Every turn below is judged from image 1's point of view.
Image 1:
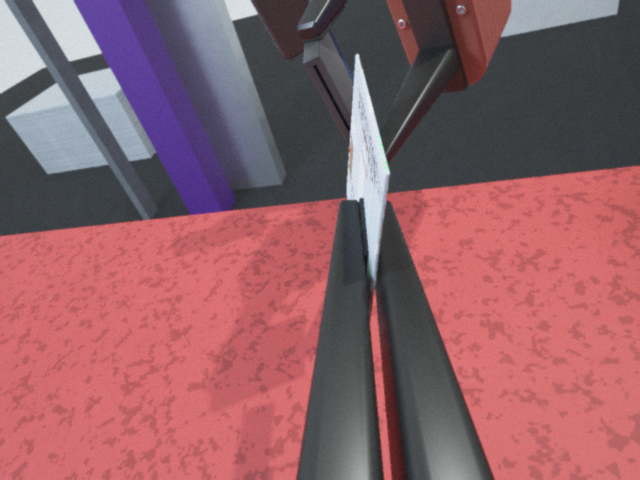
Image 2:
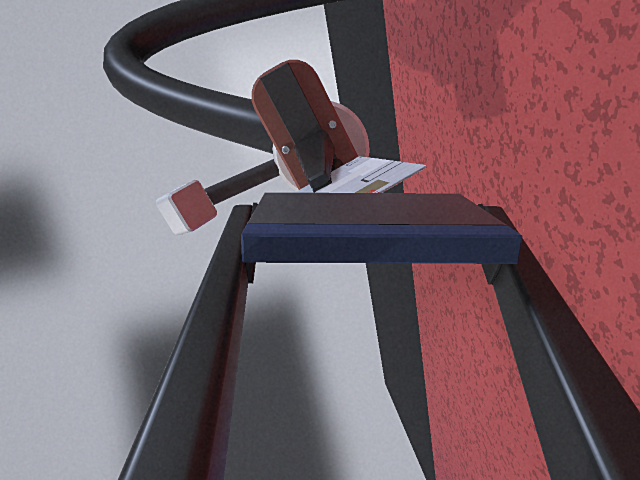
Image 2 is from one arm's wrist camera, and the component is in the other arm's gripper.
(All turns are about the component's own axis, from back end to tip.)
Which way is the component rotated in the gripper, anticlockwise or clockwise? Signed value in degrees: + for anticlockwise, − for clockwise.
0
